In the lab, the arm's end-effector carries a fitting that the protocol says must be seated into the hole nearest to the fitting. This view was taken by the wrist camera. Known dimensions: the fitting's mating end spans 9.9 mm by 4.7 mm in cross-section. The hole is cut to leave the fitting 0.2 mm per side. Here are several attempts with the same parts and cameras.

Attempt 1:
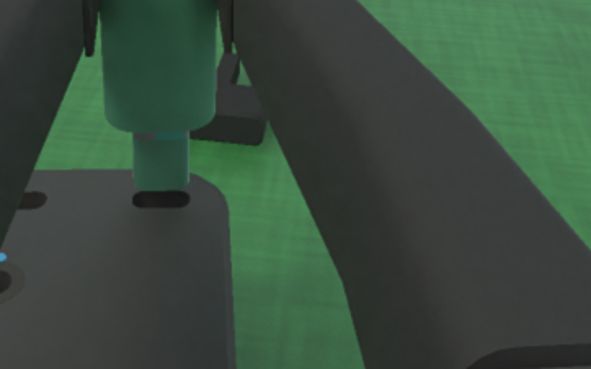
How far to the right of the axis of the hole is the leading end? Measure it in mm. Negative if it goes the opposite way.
+0.1
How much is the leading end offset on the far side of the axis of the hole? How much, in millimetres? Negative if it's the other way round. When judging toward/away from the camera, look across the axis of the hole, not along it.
+2.5
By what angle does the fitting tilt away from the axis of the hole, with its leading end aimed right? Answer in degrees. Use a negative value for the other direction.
0
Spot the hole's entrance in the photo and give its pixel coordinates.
(161, 199)
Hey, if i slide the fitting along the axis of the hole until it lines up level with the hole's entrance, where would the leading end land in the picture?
(161, 190)

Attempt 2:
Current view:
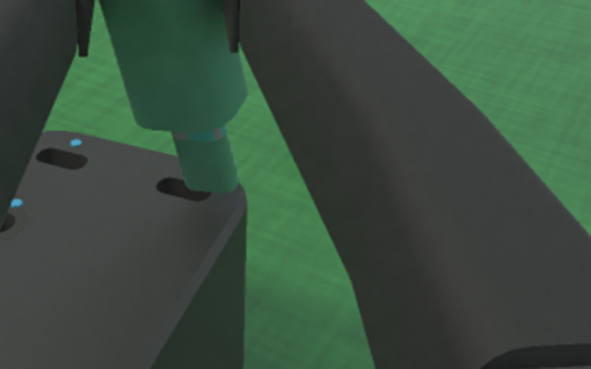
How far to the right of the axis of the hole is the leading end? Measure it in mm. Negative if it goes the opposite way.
+5.2
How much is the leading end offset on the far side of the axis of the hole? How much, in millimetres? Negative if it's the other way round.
-3.3
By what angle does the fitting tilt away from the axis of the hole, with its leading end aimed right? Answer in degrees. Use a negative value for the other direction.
+13
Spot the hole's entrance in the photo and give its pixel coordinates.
(183, 189)
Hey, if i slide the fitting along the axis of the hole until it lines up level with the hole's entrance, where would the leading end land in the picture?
(212, 200)

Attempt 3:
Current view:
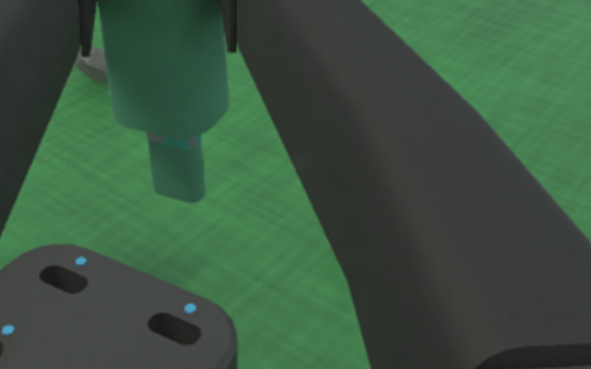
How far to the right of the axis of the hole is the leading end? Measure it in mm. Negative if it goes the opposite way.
+1.7
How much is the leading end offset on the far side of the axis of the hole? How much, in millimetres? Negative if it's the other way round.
+5.8
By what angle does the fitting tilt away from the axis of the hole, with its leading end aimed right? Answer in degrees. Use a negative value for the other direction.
+4
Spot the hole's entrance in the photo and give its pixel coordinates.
(174, 328)
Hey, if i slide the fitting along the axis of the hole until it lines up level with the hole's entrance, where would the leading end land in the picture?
(182, 304)
